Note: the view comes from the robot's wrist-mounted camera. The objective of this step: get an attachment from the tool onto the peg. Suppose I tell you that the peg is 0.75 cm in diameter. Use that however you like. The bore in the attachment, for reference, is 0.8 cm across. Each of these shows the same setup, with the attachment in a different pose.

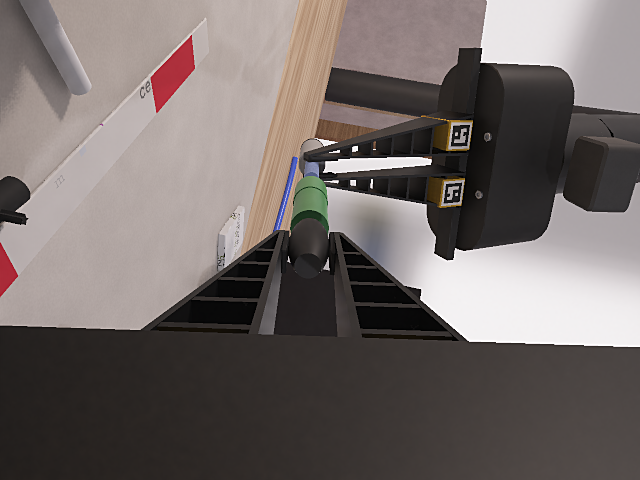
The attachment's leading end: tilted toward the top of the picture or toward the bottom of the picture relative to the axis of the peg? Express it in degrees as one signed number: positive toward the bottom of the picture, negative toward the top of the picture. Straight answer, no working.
0
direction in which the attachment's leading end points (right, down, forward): [-0.01, -0.34, 0.94]

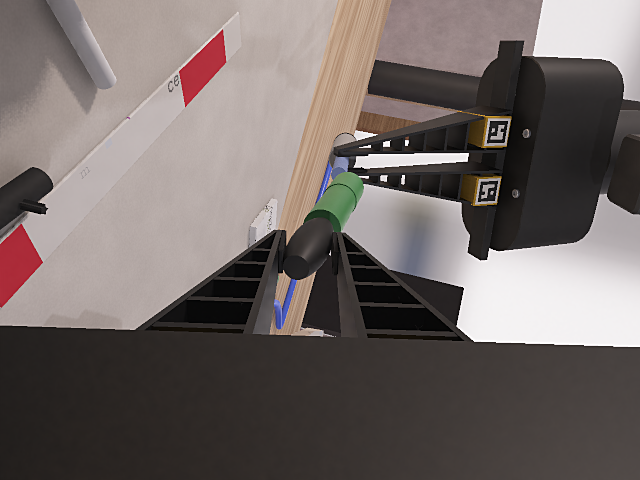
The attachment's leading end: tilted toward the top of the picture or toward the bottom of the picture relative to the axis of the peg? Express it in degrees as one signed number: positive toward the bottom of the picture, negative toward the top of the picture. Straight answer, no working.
-1
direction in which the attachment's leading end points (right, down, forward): [0.22, -0.36, 0.90]
